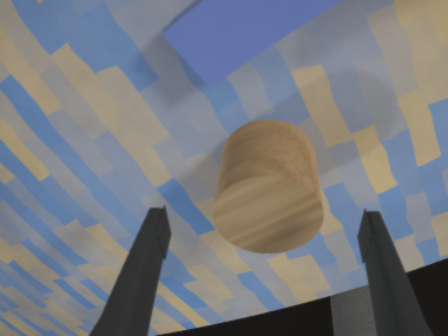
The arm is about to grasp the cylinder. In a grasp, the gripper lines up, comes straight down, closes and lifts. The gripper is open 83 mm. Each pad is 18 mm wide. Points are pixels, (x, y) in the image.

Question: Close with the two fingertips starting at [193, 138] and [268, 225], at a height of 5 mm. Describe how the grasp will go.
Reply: It slips out as the fingers close.
